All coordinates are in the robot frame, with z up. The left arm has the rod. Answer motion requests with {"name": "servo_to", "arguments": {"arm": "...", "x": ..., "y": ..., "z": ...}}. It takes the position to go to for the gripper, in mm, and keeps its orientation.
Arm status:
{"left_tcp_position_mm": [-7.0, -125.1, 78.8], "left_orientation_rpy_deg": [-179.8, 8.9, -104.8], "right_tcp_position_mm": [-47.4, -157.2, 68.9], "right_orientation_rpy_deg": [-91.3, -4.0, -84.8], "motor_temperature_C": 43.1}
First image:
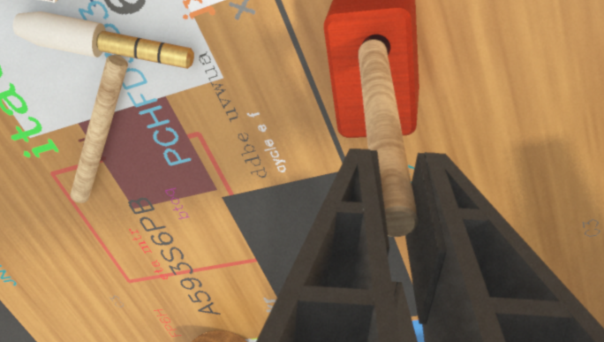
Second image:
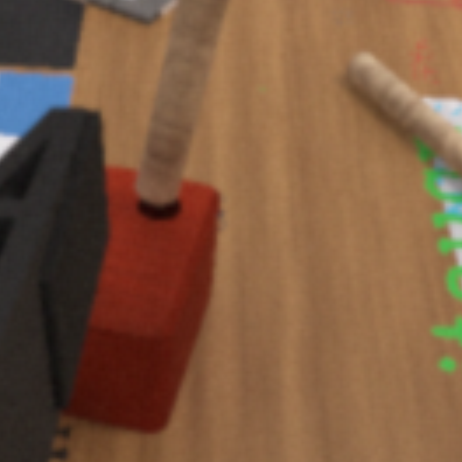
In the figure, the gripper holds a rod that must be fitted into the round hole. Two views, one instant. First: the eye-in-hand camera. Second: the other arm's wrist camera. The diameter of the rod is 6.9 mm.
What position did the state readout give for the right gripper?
[-47.4, -157.2, 68.9]
